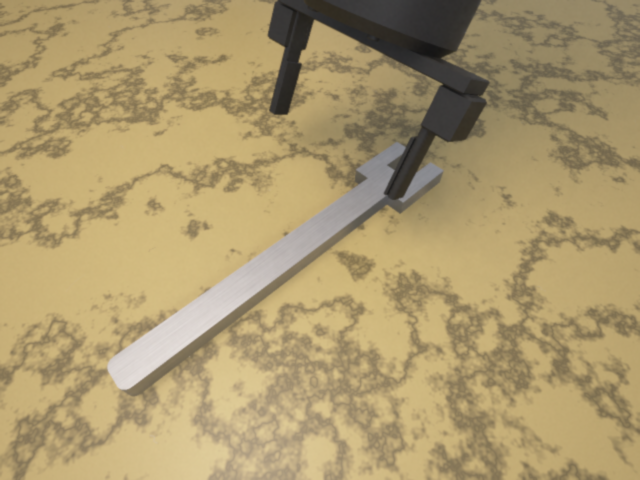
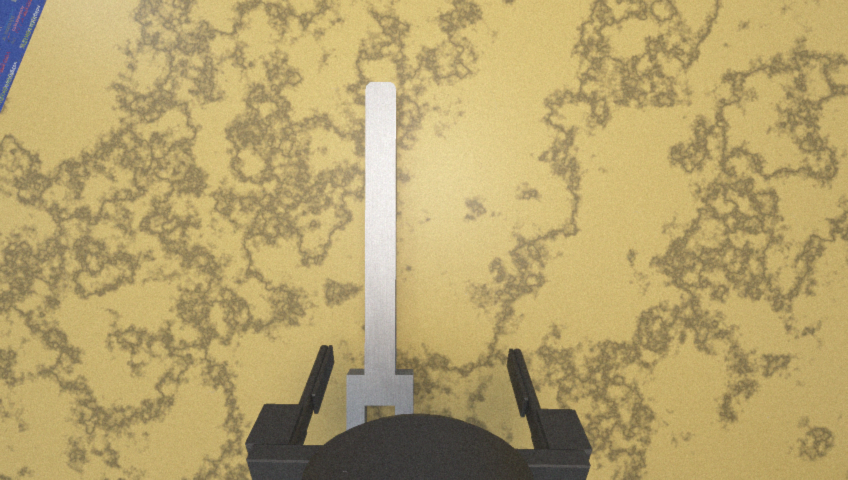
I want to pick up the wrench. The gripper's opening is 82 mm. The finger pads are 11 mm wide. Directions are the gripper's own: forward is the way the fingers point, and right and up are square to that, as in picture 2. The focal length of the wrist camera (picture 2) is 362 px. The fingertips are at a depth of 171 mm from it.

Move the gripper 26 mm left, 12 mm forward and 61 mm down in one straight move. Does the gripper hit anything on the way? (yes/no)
yes
